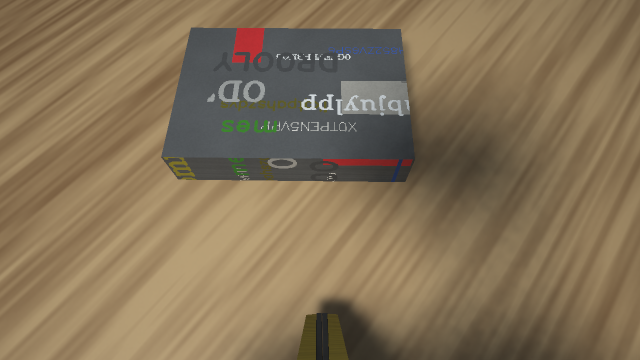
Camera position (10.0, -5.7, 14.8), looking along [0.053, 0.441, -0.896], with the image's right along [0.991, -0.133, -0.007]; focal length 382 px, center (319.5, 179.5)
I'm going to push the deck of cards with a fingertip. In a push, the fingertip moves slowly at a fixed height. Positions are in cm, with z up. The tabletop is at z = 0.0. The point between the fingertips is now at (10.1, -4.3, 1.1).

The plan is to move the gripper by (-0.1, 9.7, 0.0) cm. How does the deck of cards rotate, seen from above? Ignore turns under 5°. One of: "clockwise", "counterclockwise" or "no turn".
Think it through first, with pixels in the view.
The push goes from (322, 321) to (290, 95).
In the view, it goes mostly up.
The center of mass is at (293, 101).
The push's line passes through the center of mass.
Pushing up, through the center of mass, slides it with almost no turn.
Answer: no turn

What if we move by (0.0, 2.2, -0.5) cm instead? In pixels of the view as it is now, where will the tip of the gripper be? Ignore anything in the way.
(314, 260)

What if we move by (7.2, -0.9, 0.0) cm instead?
(535, 319)
